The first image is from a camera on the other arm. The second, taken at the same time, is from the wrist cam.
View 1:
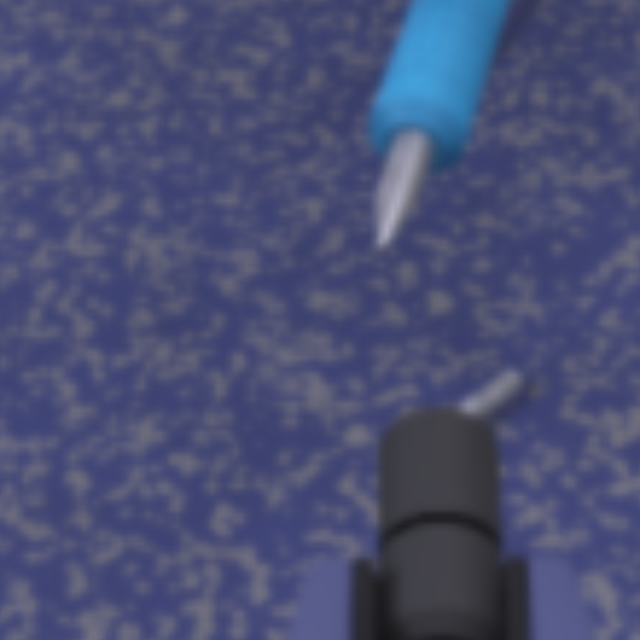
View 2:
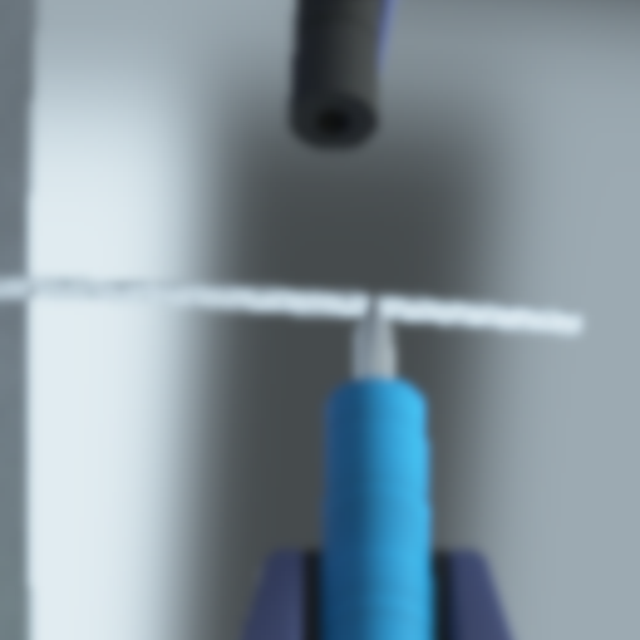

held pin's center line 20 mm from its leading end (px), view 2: (374, 424)
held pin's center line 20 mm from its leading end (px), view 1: (421, 123)

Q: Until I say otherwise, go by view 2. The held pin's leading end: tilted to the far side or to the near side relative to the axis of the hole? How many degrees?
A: 11.6 degrees to the far side

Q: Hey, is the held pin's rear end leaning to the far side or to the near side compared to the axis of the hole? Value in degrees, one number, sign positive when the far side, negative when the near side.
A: -11.6
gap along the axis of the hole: 22.4 mm
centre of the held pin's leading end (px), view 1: (381, 246)

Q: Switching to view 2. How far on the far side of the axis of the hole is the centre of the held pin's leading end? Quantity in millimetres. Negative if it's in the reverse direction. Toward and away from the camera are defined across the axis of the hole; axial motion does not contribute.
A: 5.2

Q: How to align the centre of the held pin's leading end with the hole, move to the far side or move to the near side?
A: near side
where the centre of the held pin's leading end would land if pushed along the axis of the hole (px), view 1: (378, 411)
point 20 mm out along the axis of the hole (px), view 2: (329, 252)

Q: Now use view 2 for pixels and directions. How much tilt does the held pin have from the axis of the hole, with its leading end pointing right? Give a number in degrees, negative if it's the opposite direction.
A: -0.4
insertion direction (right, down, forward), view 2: [0.00, -0.92, 0.38]
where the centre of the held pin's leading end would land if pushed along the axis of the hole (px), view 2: (374, 150)
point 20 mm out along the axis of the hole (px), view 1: (436, 299)
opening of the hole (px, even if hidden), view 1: (438, 448)
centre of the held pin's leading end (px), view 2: (373, 296)
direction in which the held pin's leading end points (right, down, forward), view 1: [-0.20, 0.80, -0.57]
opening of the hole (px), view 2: (333, 122)
